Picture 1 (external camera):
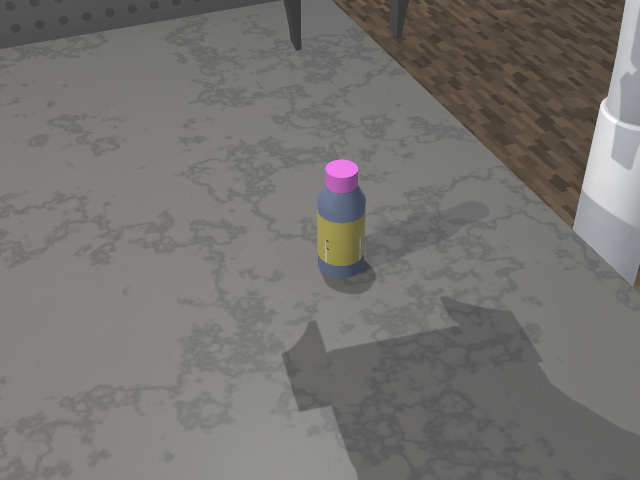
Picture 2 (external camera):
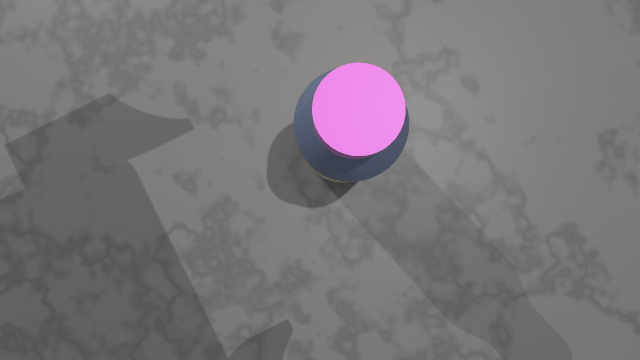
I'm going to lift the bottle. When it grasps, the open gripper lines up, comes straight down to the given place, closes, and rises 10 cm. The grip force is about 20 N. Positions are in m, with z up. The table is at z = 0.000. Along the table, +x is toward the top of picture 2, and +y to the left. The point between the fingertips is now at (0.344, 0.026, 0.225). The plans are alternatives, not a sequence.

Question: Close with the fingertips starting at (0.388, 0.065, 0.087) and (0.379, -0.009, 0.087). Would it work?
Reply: No

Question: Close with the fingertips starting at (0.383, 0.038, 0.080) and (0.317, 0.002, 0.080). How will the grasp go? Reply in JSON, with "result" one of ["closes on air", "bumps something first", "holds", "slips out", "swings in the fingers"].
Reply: {"result": "holds"}

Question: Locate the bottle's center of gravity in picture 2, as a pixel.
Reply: (346, 132)

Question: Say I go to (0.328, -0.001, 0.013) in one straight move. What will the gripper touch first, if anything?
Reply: The bottle

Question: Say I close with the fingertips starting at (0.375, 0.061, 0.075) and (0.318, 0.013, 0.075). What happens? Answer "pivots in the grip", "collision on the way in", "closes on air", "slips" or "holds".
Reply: holds

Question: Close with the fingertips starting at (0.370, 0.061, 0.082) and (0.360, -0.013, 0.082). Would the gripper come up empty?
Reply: Yes.
